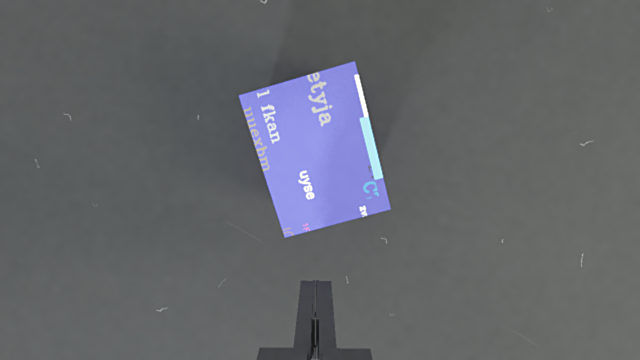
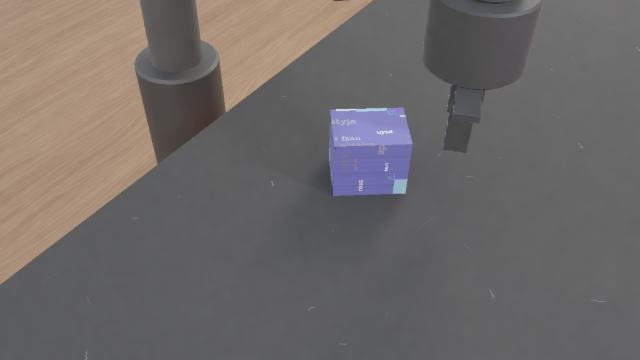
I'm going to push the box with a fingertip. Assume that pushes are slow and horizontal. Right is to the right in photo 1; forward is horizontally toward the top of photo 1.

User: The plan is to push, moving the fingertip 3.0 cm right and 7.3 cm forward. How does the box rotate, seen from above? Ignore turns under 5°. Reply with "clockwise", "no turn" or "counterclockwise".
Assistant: counterclockwise
